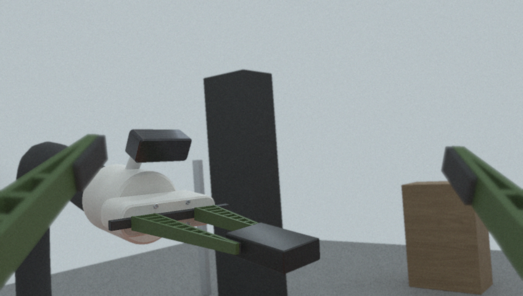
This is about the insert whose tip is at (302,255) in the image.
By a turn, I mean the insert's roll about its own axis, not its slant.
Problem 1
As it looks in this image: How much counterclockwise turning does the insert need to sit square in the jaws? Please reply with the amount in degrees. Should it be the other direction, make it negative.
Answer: -5

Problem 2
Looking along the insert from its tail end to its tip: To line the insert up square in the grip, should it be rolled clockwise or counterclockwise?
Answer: Counterclockwise
